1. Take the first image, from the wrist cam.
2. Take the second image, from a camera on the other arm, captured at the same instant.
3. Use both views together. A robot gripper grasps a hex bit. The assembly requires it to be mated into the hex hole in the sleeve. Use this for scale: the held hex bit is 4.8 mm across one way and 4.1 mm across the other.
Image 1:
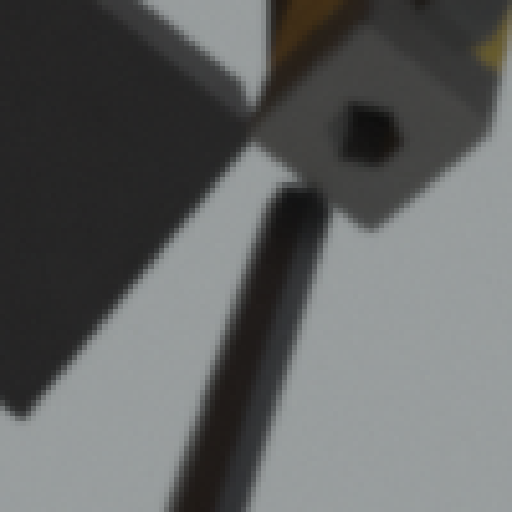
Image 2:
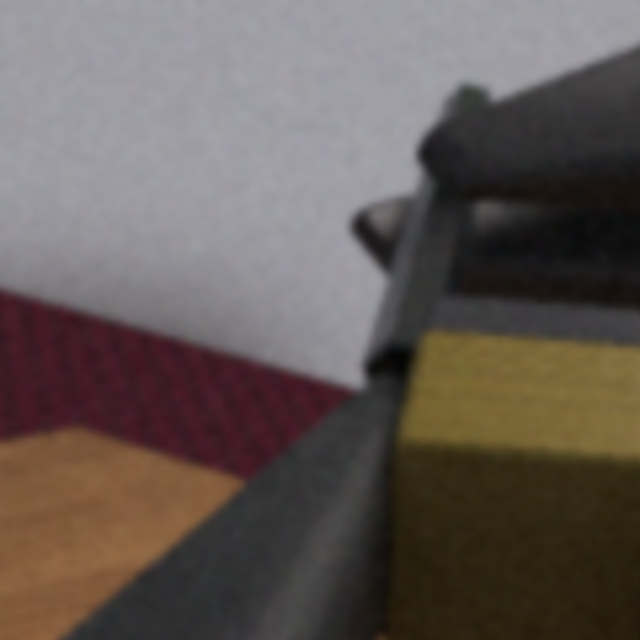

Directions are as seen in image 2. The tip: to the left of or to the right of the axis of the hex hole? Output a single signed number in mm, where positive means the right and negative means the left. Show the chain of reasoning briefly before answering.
Tip at [401, 378], hex hole at [532, 400]
Gap along the axis ≈ 0.2 mm
Pushed straight in, it lands at [401, 378]
Its miss has a component of 132.9 px to the left
Scale that way ≈ 17.71 px/mm
Offset = 132.9 / 17.71 = 7.5 mm
Answer: -7.5
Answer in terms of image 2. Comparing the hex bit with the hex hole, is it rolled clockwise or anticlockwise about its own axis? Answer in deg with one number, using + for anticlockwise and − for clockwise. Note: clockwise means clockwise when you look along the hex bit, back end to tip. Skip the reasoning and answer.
11
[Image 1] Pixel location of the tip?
[299, 206]
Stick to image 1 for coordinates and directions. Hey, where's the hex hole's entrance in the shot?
[365, 135]
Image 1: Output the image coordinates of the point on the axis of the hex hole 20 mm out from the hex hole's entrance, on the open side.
[312, 321]
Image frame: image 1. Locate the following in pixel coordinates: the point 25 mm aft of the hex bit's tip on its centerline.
[226, 446]
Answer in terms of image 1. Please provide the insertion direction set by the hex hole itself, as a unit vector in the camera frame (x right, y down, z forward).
[0.23, -0.65, 0.73]
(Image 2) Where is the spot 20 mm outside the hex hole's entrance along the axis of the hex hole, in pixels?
[540, 299]
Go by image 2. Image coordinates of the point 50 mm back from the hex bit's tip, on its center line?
[453, 174]
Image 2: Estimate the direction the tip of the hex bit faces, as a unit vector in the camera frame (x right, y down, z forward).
[-0.05, 0.25, -0.97]
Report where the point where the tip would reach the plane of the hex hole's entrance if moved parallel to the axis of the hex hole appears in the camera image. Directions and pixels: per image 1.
[300, 204]
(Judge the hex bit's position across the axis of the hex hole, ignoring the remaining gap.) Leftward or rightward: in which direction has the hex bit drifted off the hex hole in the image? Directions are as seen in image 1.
Leftward
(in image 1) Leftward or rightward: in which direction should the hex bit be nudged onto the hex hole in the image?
Rightward
